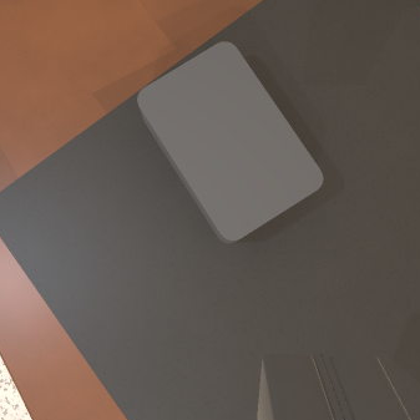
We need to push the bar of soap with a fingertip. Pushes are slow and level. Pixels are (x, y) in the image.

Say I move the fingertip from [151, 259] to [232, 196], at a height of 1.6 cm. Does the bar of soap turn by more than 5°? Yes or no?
Yes
